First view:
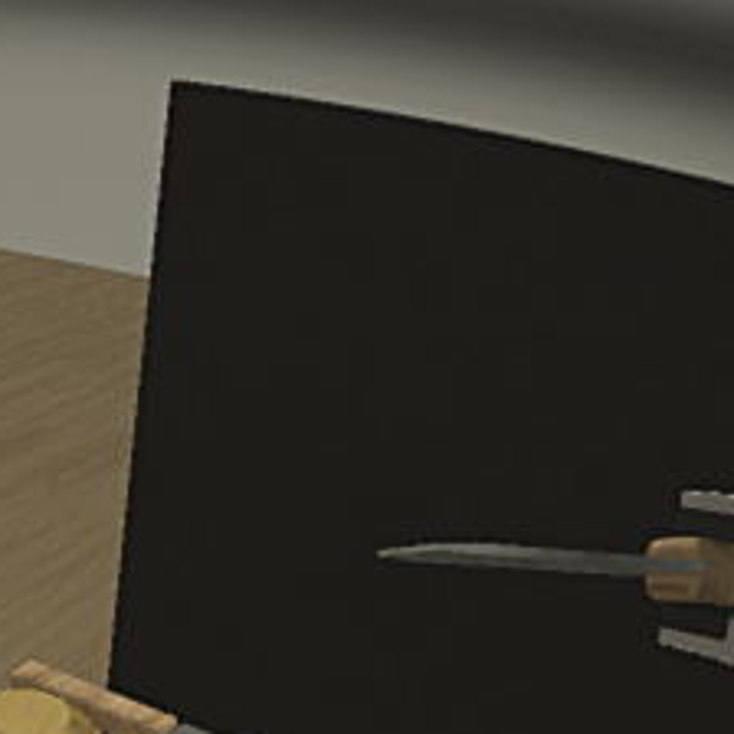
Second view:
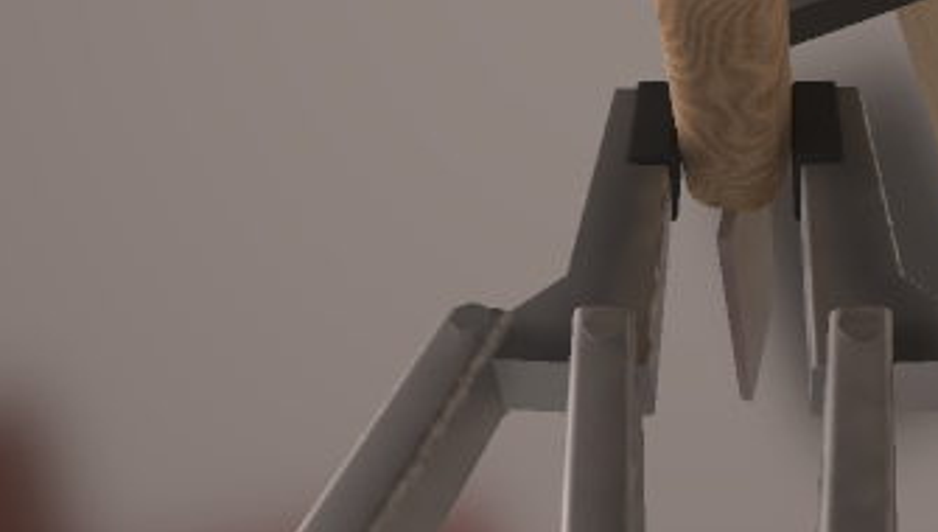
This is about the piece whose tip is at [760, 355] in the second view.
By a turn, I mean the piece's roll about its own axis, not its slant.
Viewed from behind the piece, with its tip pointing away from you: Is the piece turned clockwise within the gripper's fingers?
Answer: yes

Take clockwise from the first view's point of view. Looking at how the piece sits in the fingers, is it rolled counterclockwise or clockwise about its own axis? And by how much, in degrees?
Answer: counterclockwise, 11°

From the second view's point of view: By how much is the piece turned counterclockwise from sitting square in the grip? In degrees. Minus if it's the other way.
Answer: -11

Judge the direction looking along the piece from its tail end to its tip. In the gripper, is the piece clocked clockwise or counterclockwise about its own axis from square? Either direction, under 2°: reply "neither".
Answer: clockwise
